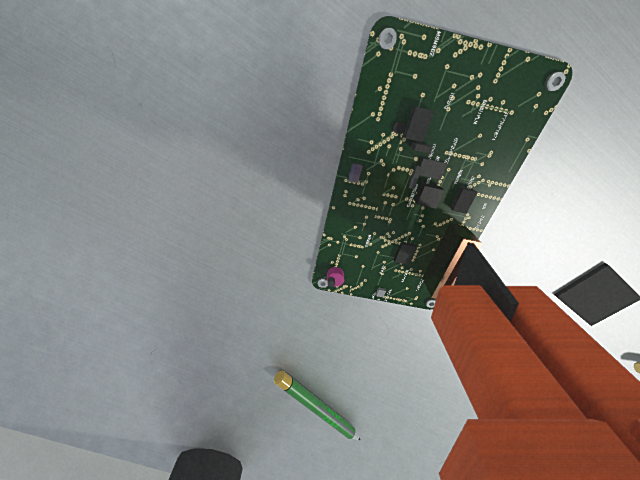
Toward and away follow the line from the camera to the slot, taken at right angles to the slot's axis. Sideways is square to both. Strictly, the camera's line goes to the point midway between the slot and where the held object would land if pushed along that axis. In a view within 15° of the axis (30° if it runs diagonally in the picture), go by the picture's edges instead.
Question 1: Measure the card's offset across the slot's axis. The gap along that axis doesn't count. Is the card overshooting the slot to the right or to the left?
right
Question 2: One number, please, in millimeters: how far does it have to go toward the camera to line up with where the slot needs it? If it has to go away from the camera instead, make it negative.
-3.6 mm
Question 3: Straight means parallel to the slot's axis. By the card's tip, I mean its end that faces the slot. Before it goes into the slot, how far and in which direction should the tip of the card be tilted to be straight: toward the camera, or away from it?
3.7° toward the camera
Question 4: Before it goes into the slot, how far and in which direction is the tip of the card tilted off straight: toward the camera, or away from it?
3.7° away from the camera
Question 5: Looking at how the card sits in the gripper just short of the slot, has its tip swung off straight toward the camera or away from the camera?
Its tip has swung 3.7° away from the camera.
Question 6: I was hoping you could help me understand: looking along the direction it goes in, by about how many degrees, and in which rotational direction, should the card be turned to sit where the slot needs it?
11.6° clockwise
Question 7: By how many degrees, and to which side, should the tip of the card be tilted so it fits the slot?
3.5° to the left
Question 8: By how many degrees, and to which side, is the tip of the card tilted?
3.5° to the right
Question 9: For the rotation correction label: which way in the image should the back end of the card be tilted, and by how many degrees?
Right, 3.5°
